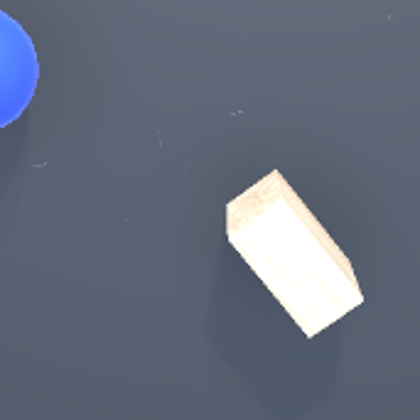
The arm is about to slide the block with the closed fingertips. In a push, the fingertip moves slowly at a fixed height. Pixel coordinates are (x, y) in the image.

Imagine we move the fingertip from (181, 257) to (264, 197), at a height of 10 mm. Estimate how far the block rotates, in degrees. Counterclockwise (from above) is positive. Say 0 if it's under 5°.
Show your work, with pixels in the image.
In the image, it goes mostly right.
The center of mass is at (292, 250). Projected to the push's height, it's at (290, 242).
The push's line passes above the center of mass.
Pushing right, above the center of mass, turns it clockwise.
Answer: -47
